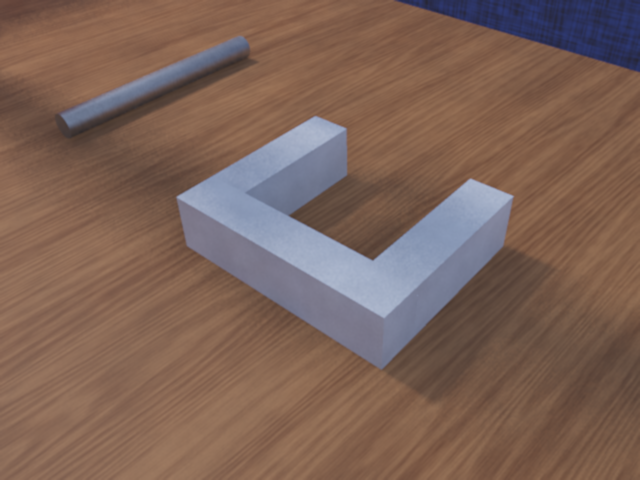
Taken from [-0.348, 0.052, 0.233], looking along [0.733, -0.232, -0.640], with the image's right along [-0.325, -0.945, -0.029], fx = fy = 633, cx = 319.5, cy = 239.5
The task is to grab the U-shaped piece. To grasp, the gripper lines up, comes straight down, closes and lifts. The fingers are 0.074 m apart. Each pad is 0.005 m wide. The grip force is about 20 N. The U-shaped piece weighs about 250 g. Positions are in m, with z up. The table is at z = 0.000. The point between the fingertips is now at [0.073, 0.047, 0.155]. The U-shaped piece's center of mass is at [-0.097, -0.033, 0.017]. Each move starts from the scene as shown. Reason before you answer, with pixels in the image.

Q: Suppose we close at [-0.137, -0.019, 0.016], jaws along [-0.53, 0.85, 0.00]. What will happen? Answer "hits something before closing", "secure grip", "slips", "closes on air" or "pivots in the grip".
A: Open fingertips: [279, 334] and [374, 249]
Their height above the table: 0.016 m
Way in: clear.
The fingers overlap it by 0.018 m from their tips.
Width at the pads: 0.025 m
Once gripped, the pads press on it head-on.
Weight: about 250 g
Center of mass: [328, 232], 0.041 m horizontally from the middle of where it's gripped
The pads can hold that.
Answer: secure grip

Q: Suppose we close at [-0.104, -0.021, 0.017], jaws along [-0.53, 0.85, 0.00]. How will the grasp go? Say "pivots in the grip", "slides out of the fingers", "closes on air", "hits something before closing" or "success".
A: Open fingertips: [263, 285] and [353, 212]
Their height above the table: 0.017 m
Way in: clear.
The fingers overlap it by 0.018 m from their tips.
Width at the pads: 0.025 m
Once gripped, the pads press on it head-on.
Weight: about 250 g
Center of mass: [328, 232], 0.033 m horizontally from the middle of where it's gripped
The pads can hold that.
Answer: success

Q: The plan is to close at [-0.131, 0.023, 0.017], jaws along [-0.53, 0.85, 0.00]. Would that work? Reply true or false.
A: Open fingertips: [183, 348] and [292, 260]
Their height above the table: 0.017 m
Way in: a finger hits the U-shaped piece at [297, 236].
Answer: false
